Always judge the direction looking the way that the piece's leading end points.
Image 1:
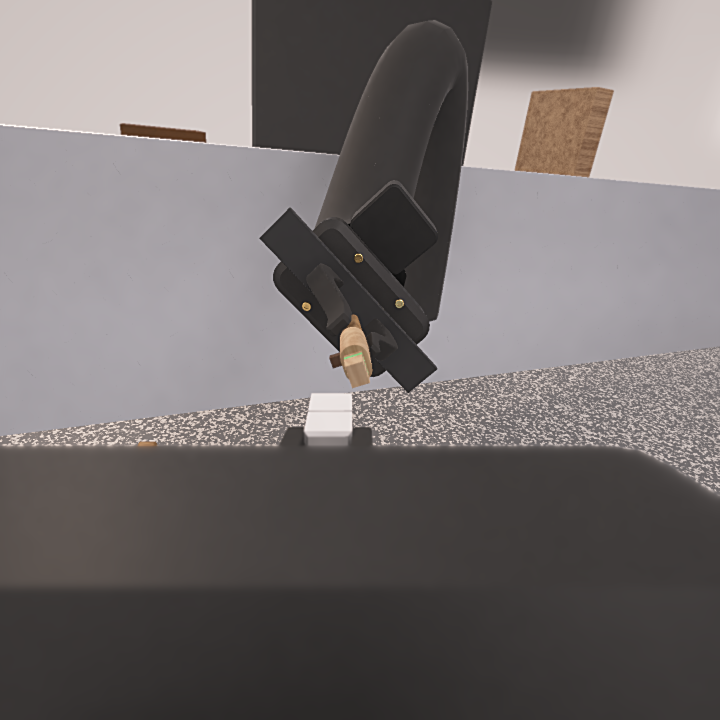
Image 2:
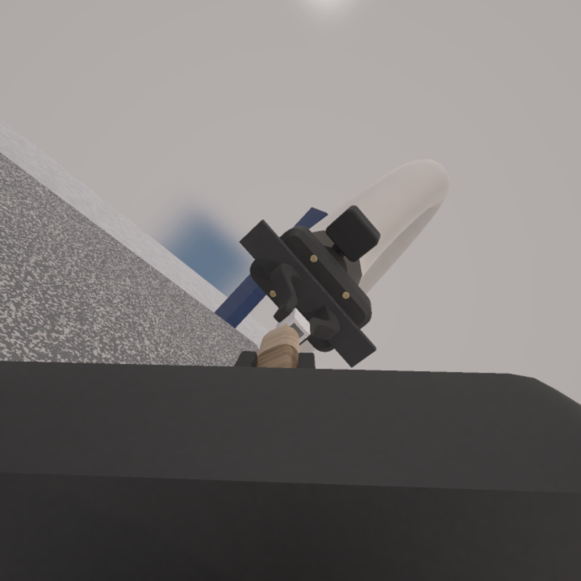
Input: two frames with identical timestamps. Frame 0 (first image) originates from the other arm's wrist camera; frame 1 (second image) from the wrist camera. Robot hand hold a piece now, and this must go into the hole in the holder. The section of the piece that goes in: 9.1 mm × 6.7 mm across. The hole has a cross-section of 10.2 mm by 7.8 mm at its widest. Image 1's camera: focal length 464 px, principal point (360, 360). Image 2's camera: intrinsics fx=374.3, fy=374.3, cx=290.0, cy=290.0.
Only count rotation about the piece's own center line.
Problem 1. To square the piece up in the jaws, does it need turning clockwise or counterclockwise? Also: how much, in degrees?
25 deg clockwise
